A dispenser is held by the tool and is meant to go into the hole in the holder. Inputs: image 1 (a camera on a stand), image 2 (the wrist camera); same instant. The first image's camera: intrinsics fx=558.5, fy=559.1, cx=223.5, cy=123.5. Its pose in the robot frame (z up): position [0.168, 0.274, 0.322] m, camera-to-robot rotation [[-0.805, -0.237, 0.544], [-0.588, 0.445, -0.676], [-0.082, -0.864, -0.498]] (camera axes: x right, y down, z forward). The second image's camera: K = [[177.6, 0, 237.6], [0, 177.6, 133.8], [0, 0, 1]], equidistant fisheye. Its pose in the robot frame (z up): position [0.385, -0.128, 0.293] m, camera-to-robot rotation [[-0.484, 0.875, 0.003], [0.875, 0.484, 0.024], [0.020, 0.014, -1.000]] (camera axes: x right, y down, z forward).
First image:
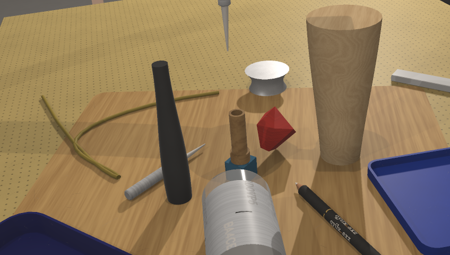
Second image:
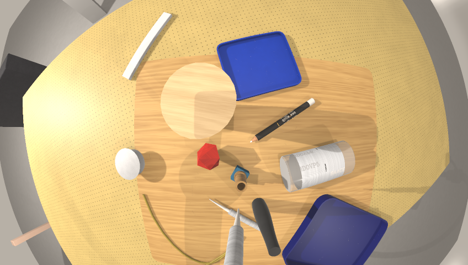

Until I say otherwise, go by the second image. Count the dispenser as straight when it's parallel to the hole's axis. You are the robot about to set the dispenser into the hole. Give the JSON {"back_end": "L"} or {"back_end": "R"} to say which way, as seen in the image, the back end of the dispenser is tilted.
{"back_end": "L"}

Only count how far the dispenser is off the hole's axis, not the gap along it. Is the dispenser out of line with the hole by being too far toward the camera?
No

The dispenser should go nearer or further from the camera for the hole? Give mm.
Nearer, 3.9 mm.

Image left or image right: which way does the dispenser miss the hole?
Image left

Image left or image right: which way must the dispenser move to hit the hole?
Image right
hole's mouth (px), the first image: (236, 112)
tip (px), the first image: (227, 51)
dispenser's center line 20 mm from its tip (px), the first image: (226, 29)
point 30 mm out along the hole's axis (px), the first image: (234, 83)
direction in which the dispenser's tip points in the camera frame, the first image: [0.07, 0.89, 0.45]
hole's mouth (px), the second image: (241, 186)
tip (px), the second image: (238, 208)
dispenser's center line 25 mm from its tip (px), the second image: (237, 220)
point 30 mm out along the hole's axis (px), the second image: (242, 194)
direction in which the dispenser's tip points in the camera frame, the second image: [0.04, -0.01, 1.00]
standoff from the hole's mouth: 59.4 mm
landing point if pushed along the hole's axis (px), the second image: (237, 189)
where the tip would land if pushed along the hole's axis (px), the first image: (232, 110)
